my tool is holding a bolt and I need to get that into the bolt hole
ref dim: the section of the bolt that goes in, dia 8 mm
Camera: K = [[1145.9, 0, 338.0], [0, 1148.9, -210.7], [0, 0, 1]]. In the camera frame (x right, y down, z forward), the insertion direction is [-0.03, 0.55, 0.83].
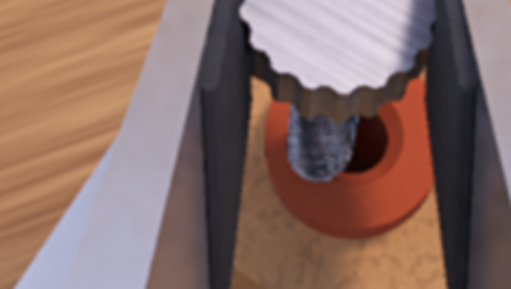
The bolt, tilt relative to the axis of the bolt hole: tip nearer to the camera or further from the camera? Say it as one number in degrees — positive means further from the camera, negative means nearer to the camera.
-4
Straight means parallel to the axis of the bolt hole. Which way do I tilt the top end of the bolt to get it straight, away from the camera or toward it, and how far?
Toward the camera, 4 degrees
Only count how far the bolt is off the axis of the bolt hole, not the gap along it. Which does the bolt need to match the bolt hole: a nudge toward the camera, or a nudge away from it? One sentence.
It needs a nudge away from the camera.
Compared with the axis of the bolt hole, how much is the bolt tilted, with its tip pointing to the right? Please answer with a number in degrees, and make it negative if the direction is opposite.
-1
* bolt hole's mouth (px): [354, 134]
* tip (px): [318, 151]
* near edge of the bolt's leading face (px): [314, 181]
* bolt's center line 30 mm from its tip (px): [332, 47]
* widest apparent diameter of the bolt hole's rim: 71 px
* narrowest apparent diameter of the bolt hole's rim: 69 px
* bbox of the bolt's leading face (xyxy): [287, 121, 348, 181]
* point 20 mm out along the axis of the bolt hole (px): [362, 79]
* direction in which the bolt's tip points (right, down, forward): [-0.06, 0.61, 0.79]
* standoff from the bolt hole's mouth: 1.0 mm
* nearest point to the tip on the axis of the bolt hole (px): [354, 131]
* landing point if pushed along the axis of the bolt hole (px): [318, 153]
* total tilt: 4°
